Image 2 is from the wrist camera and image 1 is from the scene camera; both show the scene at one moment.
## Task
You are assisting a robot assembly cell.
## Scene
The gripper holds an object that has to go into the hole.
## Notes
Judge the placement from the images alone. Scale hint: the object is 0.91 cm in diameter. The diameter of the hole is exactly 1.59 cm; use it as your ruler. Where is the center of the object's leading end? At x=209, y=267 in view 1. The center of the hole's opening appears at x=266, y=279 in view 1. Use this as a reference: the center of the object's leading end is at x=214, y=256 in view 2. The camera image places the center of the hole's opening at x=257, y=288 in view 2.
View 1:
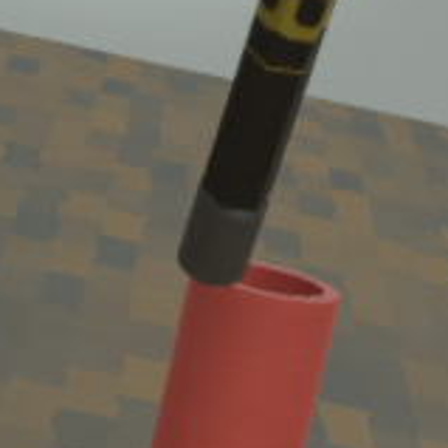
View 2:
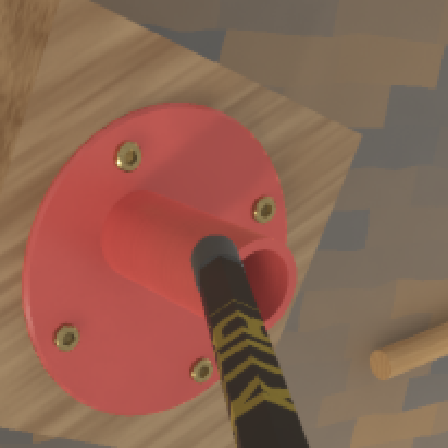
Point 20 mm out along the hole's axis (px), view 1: x=299, y=133
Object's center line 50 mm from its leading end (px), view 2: x=245, y=360
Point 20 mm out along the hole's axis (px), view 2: x=322, y=318
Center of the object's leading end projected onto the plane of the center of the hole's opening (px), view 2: x=205, y=253
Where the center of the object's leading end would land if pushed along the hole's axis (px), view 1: x=205, y=288

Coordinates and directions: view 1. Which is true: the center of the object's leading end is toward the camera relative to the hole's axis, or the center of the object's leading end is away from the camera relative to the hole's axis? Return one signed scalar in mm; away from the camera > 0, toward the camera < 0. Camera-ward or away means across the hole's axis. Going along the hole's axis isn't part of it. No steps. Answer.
-14.5

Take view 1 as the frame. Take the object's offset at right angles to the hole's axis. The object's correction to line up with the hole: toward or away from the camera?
Away

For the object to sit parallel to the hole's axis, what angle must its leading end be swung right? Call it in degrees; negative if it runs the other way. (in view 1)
4

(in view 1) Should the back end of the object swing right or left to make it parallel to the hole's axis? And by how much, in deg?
Left, 4°

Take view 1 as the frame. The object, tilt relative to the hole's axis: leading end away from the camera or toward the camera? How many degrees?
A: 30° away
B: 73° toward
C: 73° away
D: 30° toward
A

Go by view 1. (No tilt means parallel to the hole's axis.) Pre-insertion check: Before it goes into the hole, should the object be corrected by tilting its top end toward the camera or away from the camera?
Its top end should be tilted 30° away from the camera.

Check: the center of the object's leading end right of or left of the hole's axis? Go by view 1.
Left
